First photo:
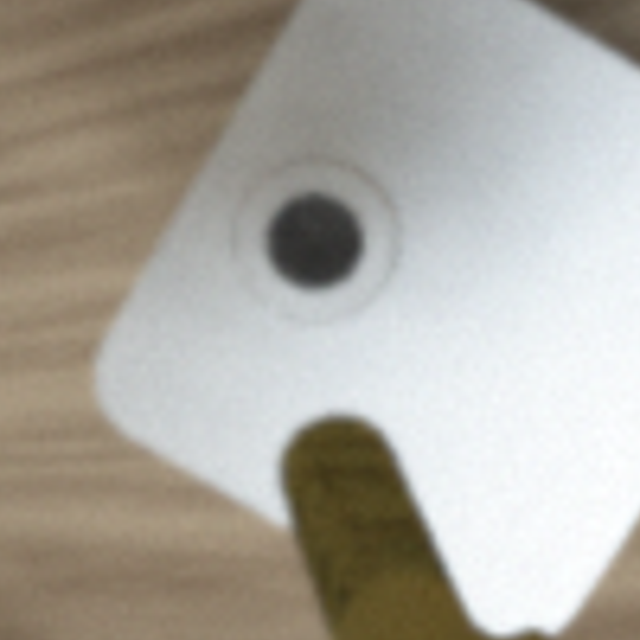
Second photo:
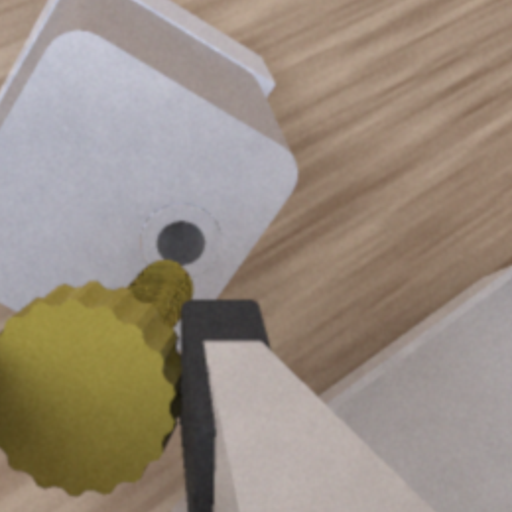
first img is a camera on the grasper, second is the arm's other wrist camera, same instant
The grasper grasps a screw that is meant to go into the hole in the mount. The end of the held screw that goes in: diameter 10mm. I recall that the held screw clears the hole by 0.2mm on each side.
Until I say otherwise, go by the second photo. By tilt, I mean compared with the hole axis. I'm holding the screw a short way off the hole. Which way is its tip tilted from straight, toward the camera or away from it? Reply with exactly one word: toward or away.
away
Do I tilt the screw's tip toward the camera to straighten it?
Yes.
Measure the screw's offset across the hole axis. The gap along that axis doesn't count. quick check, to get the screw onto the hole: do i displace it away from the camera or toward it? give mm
away from the camera, 12.6 mm
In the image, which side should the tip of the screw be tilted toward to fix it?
Left
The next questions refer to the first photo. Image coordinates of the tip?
[335, 465]
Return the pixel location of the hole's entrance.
[314, 242]
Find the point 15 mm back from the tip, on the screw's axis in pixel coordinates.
[370, 553]
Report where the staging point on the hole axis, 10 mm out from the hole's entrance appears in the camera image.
[306, 255]
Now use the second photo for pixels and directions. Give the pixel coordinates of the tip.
[165, 288]
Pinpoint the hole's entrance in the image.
[180, 243]
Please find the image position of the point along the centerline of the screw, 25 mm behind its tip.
[131, 329]
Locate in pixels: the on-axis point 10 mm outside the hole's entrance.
[183, 263]
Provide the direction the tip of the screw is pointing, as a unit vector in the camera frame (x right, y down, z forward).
[0.21, -0.19, 0.96]
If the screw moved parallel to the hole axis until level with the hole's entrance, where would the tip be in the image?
[157, 190]
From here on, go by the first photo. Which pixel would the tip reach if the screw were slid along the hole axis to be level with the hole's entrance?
[365, 356]
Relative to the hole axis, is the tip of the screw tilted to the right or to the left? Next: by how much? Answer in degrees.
13° left
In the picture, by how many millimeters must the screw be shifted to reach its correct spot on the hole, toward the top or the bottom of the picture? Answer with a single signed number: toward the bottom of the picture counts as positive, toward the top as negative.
-12.1 mm
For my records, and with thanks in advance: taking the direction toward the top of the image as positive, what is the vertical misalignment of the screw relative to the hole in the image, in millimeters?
-12.1 mm
